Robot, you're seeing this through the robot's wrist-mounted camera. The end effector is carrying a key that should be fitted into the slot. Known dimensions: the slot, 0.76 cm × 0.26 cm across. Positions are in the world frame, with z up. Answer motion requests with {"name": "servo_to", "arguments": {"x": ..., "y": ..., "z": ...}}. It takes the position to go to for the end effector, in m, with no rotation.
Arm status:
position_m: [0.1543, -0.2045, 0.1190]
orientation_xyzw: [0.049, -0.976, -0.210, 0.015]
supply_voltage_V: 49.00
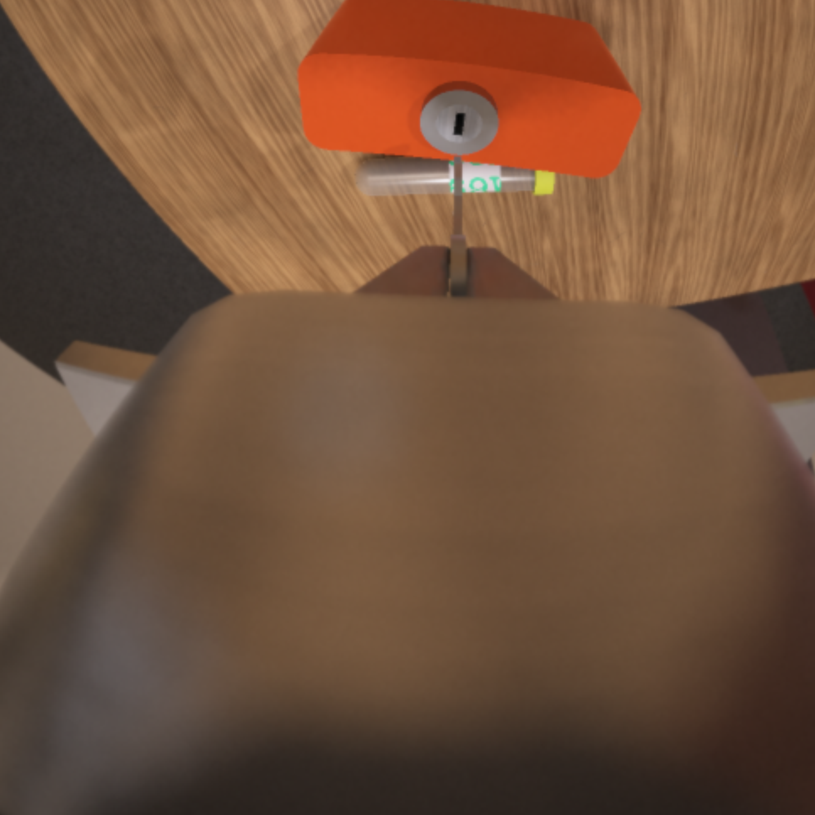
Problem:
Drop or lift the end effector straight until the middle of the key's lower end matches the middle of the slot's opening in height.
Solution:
{"name": "servo_to", "arguments": {"x": 0.1543, "y": -0.2045, "z": 0.1050}}

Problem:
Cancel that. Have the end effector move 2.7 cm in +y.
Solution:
{"name": "servo_to", "arguments": {"x": 0.1543, "y": -0.1775, "z": 0.1190}}
